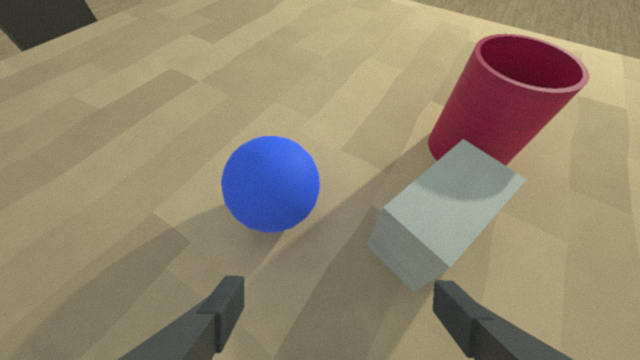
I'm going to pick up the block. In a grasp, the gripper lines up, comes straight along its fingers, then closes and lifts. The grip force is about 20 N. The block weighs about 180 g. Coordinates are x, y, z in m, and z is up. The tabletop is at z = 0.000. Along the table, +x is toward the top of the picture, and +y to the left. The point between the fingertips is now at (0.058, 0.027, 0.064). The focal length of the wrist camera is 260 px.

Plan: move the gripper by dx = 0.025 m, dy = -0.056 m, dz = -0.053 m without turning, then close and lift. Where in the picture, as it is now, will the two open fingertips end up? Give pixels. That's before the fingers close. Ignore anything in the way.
(355, 268) and (477, 271)

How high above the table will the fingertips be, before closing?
0.011 m

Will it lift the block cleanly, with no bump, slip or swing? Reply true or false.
false

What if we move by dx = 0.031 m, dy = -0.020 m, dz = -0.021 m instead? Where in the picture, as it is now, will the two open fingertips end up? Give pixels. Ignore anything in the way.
(298, 240) and (440, 244)

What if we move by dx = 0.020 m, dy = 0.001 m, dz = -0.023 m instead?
(258, 261) and (406, 264)
